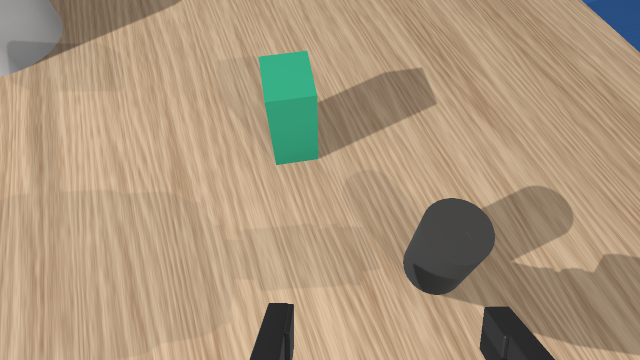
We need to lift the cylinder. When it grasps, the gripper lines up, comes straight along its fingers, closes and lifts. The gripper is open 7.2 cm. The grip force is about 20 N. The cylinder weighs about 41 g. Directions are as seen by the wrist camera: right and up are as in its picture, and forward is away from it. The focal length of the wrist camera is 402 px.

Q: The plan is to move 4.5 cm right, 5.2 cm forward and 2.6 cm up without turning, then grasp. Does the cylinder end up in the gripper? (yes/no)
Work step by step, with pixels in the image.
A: Open fingertips: [386, 237] and [527, 239]
Their height above the table: 3.0 cm
Way in: clear.
The fingers overlap it by 2.9 cm from their tips.
Width at the pads: 3.4 cm
Once gripped, the pads press on it head-on.
Weight: about 41 g
Center of mass: [444, 249]
The pads can hold that.
Answer: yes

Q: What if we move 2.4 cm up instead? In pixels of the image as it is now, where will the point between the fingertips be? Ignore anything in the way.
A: [387, 264]

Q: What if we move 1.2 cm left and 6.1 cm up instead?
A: [357, 169]

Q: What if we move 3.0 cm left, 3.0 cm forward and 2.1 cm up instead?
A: [311, 256]

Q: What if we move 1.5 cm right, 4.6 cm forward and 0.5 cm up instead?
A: [402, 281]

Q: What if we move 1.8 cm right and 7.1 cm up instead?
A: [432, 141]

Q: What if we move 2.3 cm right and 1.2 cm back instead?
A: [456, 338]
